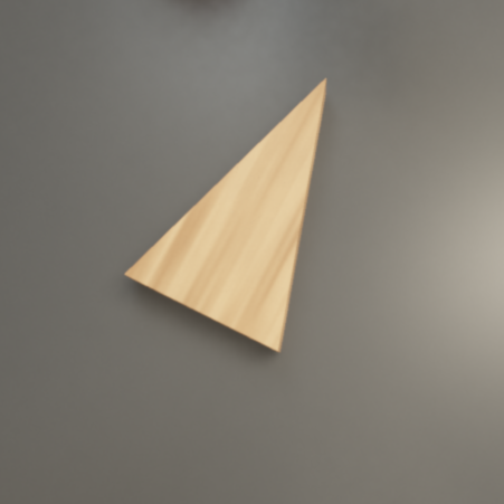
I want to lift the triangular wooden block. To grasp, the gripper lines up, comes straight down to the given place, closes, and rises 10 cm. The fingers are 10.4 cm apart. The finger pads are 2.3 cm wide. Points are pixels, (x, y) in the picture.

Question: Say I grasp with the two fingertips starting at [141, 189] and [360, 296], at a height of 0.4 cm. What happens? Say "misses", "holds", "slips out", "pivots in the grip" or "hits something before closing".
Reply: holds
